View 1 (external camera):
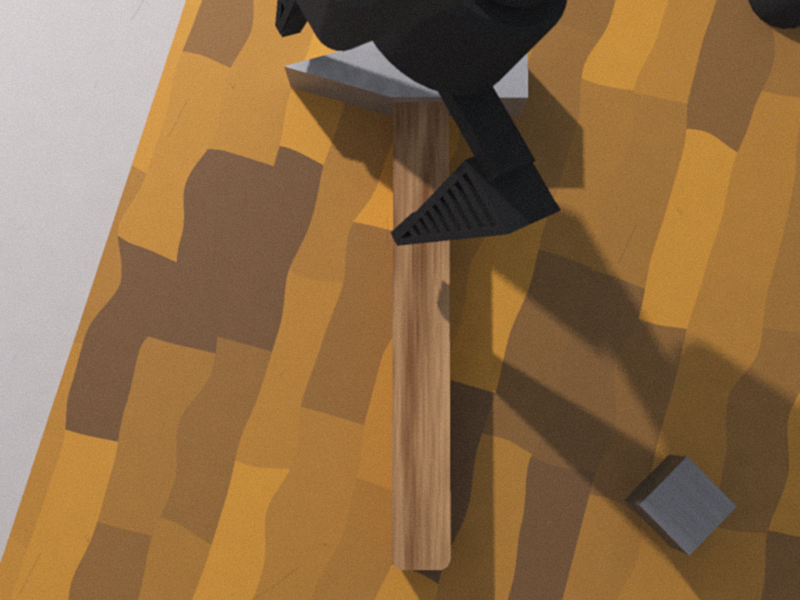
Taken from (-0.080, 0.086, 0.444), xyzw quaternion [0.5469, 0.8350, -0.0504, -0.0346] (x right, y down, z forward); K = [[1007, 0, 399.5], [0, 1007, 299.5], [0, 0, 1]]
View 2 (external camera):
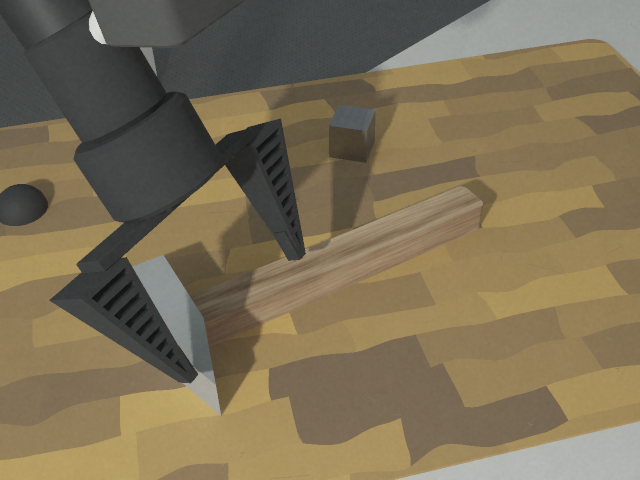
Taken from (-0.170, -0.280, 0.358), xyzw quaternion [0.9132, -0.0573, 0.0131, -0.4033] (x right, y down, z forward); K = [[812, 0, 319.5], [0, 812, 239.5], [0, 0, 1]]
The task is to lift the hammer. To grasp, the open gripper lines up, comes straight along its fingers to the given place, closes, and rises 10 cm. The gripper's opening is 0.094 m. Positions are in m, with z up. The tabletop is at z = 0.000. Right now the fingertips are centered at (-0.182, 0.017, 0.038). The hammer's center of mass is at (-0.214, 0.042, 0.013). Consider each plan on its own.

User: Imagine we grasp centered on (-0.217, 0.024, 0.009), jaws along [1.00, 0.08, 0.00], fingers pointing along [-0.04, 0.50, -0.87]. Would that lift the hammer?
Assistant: Yes.

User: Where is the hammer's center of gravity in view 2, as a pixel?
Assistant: (193, 316)

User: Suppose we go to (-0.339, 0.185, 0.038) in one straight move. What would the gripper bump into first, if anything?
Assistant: Nothing

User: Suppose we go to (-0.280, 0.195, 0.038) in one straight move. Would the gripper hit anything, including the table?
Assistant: No.
